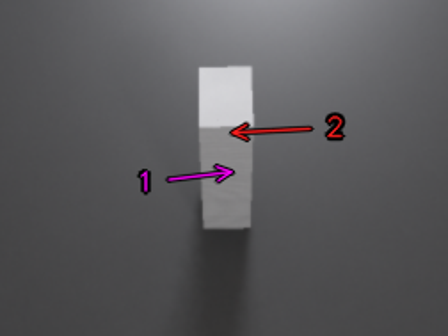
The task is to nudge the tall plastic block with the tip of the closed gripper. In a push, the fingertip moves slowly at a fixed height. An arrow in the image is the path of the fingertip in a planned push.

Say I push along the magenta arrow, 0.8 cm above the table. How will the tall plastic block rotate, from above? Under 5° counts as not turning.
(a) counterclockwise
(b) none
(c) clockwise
c

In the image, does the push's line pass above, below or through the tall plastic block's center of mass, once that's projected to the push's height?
Above it

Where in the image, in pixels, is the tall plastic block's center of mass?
(225, 152)

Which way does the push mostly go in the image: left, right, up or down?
right

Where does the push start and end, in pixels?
From (168, 179) to (231, 171)
